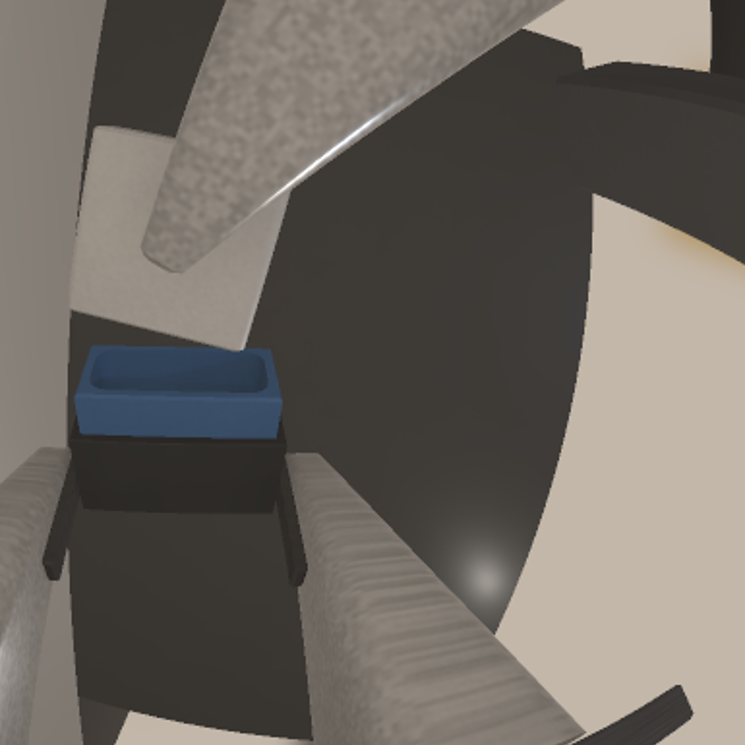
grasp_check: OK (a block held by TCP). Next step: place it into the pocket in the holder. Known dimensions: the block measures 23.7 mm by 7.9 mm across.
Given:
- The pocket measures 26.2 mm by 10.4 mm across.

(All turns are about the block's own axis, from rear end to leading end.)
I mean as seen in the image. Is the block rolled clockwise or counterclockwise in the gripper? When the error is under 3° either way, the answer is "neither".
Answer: clockwise
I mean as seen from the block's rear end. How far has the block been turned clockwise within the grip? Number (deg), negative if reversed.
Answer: +6.9
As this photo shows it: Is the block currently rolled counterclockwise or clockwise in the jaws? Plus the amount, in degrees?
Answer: clockwise, 6.9°
